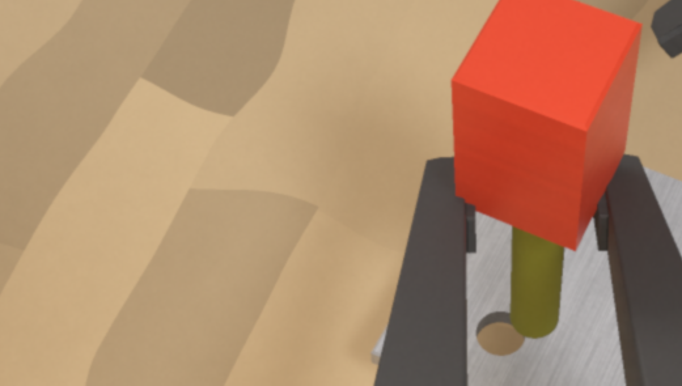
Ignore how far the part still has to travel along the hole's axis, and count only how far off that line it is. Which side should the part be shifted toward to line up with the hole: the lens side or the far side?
the far side
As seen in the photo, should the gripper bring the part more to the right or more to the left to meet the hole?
It should bring it more to the left.
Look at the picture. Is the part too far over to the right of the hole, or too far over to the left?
right
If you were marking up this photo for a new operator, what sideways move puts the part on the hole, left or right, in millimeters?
Left, 5.3 mm
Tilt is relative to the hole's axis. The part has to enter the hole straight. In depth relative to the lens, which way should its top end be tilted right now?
Away from the lens
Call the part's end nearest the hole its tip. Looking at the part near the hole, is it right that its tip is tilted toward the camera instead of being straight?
No
